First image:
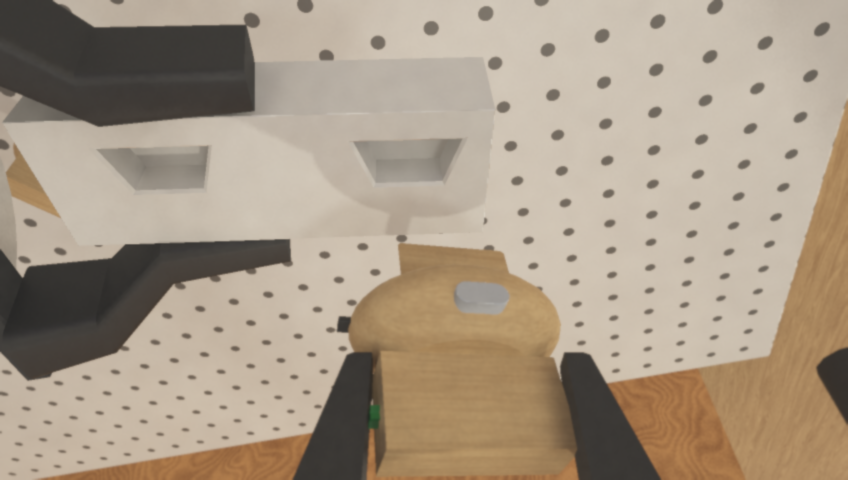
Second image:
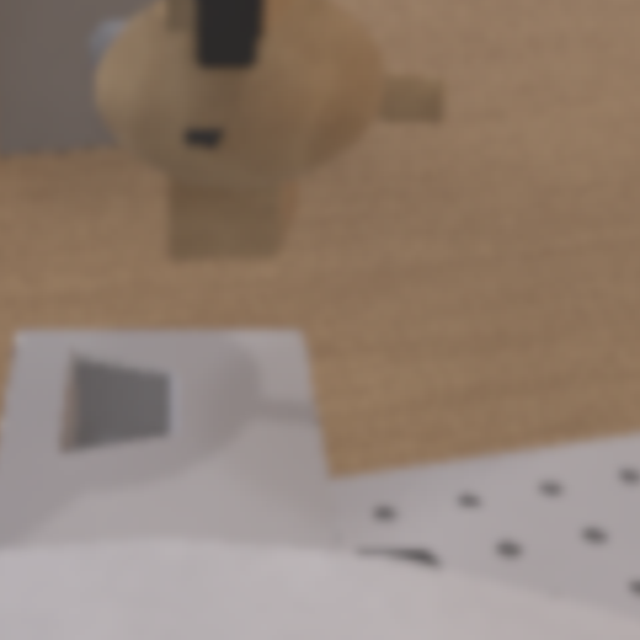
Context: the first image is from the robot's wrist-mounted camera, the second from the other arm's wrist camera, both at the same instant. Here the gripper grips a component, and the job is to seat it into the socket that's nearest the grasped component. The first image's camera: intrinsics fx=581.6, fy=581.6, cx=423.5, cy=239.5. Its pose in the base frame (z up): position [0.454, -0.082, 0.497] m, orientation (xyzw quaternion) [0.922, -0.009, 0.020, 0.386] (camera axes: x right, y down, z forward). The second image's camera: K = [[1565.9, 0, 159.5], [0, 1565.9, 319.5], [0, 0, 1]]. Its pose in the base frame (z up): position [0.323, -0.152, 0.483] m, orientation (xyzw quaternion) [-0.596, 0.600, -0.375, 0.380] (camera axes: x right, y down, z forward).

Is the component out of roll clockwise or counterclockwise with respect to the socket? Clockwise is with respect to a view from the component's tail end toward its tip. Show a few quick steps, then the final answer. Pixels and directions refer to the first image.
Across its tip, its midline runs from [397, 260] to [490, 267]
Matched to the socket, that would run from [396, 267] to [492, 260]
So it's rolled about 13° clockwise
Answer: Clockwise
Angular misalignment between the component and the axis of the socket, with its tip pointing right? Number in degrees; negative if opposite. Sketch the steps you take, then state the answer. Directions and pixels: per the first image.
Tip at [444, 264]
30 mm back along its center line: [471, 419]
If it were straight, that would be at [459, 420]
The difference has a component of 12.0 px right
At about 6.99 px/mm, that's 12.0 / 6.99 = 1.7 mm
Its tail end leans asin(1.7 / 30) = 3° that way, so its tip points left
Answer: -3
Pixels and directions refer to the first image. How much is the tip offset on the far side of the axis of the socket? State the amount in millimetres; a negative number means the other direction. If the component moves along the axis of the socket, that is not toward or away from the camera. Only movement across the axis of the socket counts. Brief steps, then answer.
The first image: tip at [444, 264], socket at [408, 163]
The second image: tip at [239, 233], socket at [120, 398]
Let g be the gap along the axis, d the offset away from the first image's camera, and s the offset to the right in the first image
s ≈ 5.2 mm
In the first image it looks 18.0 mm out along the axis: 0.62 g + 0.78 d - 0.03 s = 18.0
In the second image it looks 15.5 mm out along the axis: 0.88 g + 0.01 d + 0.47 s = 15.5
Solving: g = 14.7 mm, d = 11.6 mm
Answer: 11.6
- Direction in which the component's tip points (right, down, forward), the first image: [-0.10, -0.71, 0.69]
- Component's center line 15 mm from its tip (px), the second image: [242, 77]
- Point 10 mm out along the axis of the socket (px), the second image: [119, 303]
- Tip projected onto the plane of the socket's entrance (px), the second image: [236, 371]
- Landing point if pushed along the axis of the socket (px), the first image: [439, 208]
